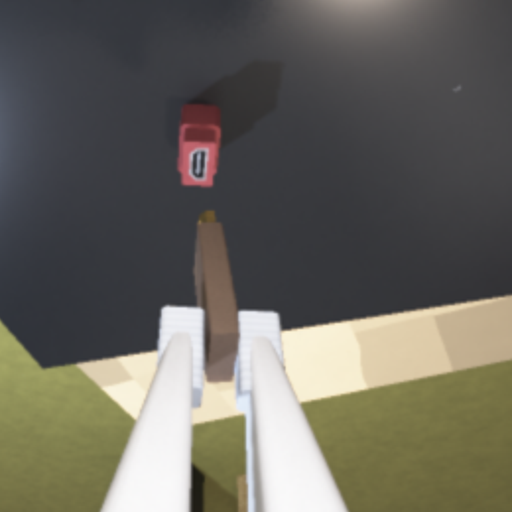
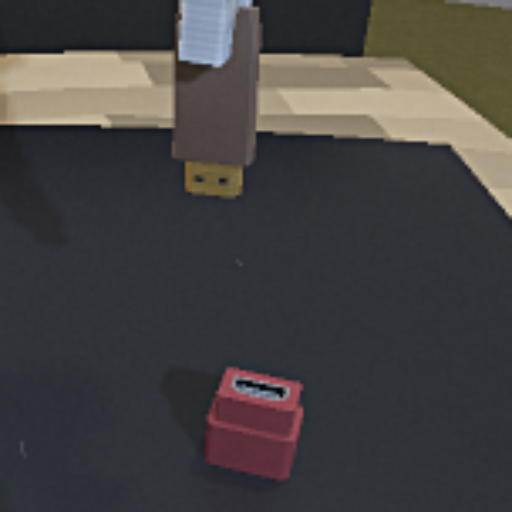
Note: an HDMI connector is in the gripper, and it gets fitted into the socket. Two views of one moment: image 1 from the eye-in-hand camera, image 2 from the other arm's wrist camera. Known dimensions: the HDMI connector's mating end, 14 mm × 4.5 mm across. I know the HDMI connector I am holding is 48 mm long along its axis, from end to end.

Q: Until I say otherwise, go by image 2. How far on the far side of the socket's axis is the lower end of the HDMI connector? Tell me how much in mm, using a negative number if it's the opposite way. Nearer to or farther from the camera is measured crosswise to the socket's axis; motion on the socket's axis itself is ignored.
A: 5.3

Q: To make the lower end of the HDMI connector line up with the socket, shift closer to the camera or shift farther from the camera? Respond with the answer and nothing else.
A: closer

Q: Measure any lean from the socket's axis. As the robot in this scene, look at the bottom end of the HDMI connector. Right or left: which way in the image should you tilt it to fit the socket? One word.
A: left

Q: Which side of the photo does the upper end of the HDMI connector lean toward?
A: The left.

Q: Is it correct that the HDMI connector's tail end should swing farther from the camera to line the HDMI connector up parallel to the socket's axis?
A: no

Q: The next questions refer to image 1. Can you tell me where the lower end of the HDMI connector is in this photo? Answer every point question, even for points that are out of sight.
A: x=205, y=228

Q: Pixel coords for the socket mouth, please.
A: x=198, y=164

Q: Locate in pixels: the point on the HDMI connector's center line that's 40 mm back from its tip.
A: x=219, y=332

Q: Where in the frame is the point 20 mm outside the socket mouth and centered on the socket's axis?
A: x=197, y=195

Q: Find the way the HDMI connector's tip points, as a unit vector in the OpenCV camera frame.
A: [-0.07, -0.56, 0.82]

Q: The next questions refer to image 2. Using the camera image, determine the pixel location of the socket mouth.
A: x=260, y=389

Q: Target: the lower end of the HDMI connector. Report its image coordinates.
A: x=212, y=193

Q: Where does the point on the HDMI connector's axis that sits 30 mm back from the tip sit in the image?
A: x=216, y=77

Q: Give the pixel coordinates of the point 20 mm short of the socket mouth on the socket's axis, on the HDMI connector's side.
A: x=268, y=333

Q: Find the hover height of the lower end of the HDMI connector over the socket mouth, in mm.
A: 57.9 mm

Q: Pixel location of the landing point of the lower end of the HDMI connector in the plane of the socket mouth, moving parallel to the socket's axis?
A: x=196, y=369

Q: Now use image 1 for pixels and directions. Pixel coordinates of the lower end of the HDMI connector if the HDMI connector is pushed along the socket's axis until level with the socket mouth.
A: x=206, y=125

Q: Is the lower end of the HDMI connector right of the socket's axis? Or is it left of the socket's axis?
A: right
